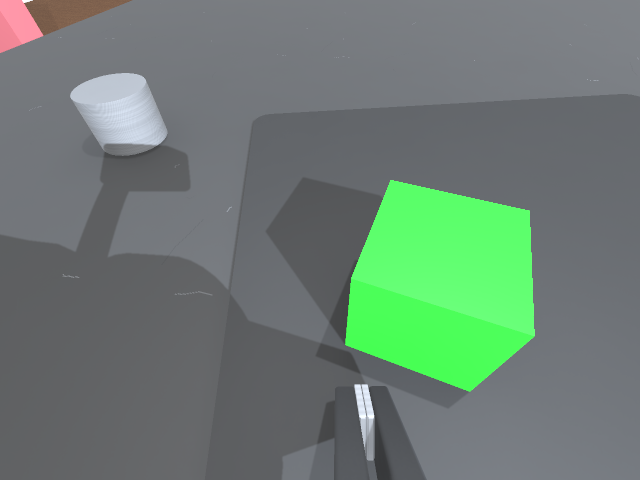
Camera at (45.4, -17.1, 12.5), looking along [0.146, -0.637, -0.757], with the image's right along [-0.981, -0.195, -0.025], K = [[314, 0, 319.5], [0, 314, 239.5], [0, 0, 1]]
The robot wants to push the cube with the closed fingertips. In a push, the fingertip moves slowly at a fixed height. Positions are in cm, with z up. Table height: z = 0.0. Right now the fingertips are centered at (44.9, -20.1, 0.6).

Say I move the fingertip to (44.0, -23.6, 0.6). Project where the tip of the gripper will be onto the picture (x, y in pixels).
(393, 315)

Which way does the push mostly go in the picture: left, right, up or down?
up

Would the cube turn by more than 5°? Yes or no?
Yes

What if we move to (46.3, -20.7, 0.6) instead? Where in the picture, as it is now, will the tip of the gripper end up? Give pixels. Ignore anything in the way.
(324, 378)

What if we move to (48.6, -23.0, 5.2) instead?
(263, 238)
